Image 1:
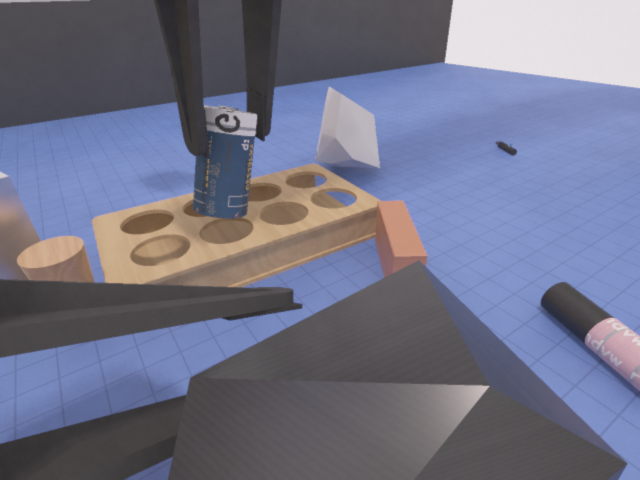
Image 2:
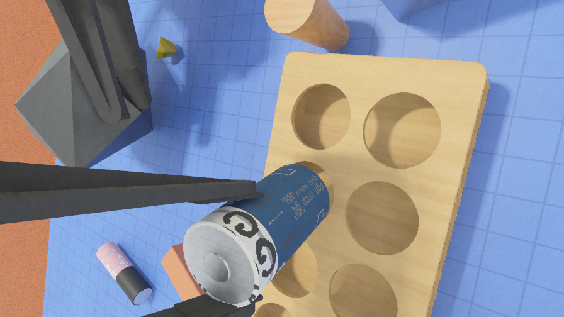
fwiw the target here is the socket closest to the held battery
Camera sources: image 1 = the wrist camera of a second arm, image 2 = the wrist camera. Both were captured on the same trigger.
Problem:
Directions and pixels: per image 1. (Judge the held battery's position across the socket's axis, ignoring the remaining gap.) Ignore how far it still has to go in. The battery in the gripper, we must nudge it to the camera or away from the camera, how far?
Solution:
To the camera, 3 mm.

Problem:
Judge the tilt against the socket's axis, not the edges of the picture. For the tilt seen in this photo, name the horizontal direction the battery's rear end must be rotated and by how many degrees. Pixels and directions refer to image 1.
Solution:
Left, 14.1°

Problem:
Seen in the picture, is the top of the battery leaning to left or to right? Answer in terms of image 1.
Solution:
right

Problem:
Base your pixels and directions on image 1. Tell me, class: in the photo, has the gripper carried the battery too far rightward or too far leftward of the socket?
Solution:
It has carried it too far leftward.

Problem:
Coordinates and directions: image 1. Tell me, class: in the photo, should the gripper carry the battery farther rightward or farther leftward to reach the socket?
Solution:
It should carry it farther rightward.

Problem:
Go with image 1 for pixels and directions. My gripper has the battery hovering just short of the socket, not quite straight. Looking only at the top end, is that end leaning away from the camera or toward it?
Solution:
Away from the camera.

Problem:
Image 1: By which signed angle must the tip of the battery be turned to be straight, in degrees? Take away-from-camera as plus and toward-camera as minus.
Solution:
+10.5°

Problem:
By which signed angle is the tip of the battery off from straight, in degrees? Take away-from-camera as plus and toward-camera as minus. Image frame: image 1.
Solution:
-10.5°
